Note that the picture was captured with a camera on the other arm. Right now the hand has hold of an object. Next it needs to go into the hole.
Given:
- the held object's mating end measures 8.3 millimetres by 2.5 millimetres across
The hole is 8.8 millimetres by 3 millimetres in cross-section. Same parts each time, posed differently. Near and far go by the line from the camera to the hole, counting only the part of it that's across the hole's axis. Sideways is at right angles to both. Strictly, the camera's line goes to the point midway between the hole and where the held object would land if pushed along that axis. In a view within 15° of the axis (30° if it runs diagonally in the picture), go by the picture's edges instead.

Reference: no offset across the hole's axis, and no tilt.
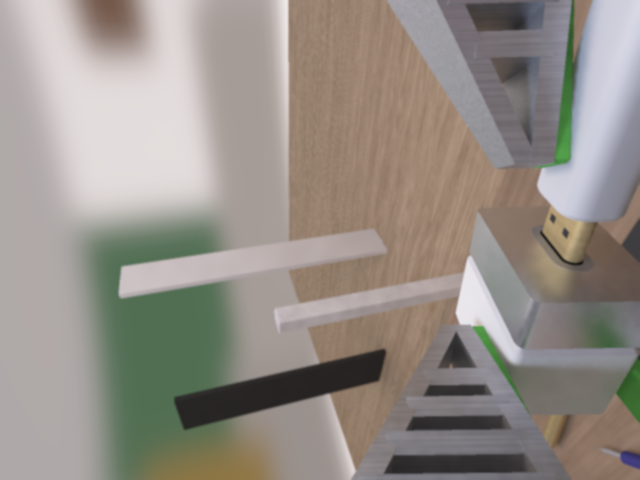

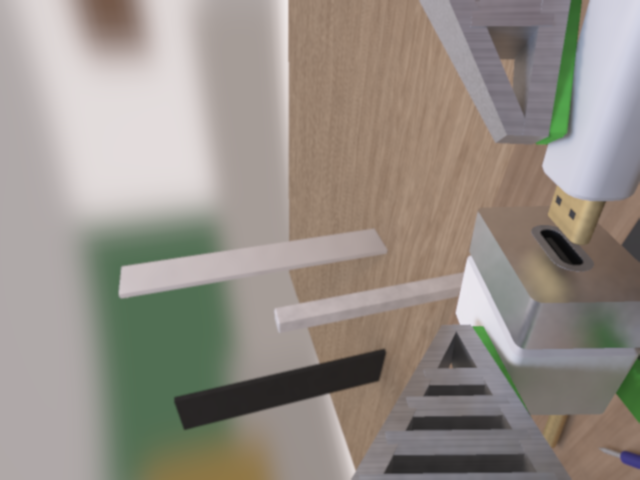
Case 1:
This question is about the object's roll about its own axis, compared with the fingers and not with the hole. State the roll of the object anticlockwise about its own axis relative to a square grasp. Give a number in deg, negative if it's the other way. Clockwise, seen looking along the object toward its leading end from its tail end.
11
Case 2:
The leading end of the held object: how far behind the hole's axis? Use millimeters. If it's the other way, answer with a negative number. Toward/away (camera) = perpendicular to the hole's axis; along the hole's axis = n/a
0
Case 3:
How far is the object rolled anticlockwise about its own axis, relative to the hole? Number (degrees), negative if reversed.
0

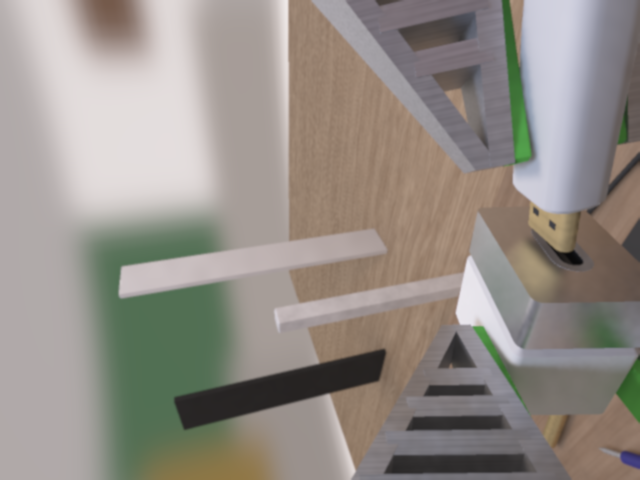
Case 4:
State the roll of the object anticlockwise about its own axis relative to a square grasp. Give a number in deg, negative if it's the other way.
9
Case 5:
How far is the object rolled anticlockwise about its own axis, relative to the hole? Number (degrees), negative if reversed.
9

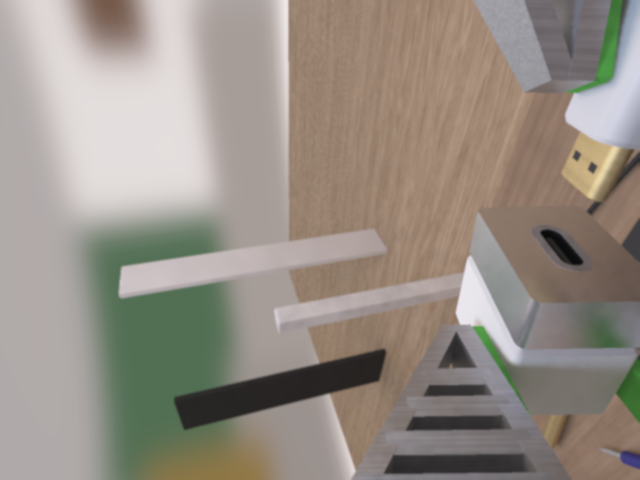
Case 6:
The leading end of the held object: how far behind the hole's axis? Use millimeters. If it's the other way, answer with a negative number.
0
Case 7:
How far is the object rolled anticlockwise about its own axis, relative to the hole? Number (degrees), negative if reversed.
0

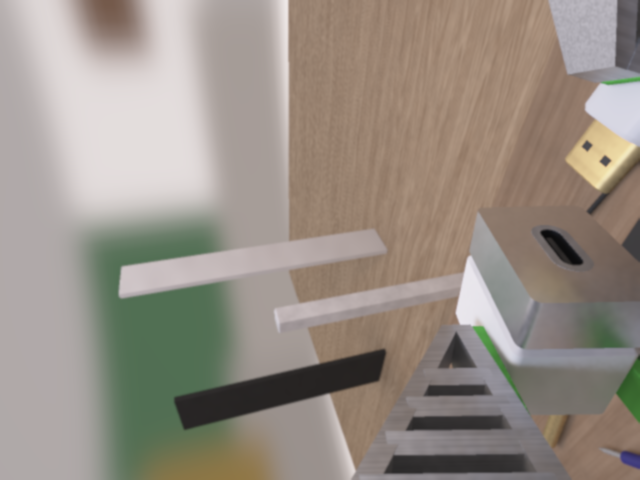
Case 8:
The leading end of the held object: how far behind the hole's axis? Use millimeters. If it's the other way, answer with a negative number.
5
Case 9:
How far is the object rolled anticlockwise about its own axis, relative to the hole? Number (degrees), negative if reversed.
12

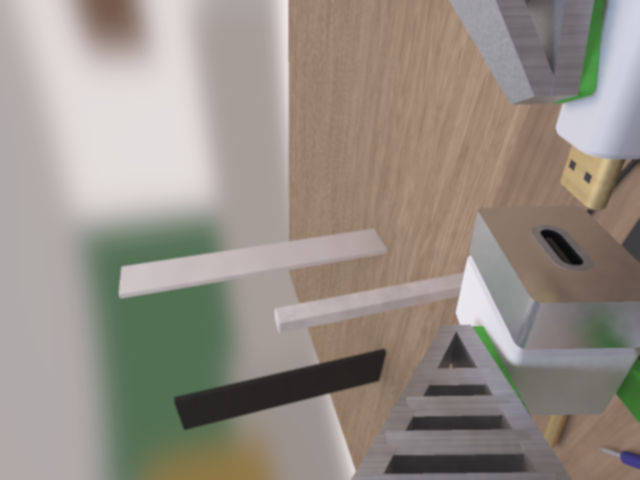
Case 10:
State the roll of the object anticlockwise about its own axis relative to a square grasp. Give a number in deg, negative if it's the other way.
0
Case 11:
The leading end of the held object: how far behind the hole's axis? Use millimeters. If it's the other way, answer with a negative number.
0
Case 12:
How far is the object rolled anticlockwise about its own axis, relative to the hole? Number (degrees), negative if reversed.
0

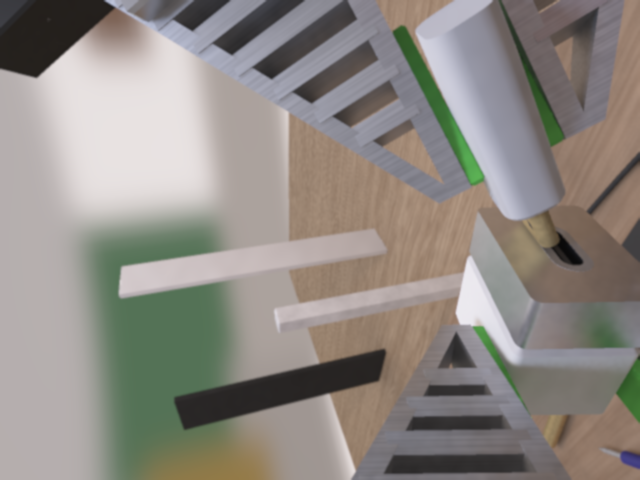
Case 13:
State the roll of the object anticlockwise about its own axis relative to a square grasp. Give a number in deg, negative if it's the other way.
0
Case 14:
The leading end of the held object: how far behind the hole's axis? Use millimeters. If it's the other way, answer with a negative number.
2
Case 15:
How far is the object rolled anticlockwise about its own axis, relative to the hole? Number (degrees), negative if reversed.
0

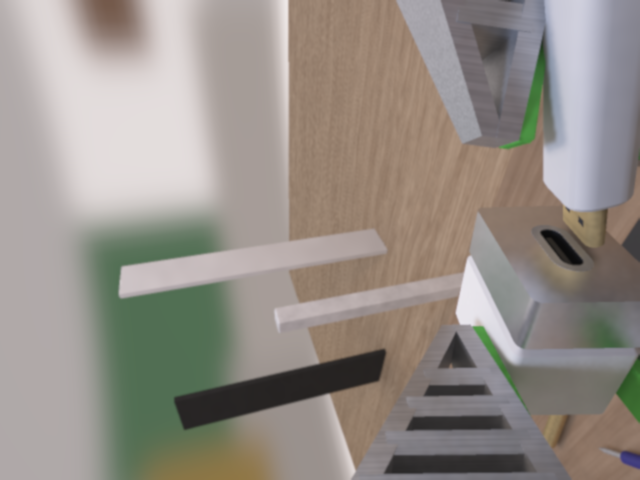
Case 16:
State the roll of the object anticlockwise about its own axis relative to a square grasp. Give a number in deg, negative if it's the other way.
0
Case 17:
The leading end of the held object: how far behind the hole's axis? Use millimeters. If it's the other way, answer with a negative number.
4
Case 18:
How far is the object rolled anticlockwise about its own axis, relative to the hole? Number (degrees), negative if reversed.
0
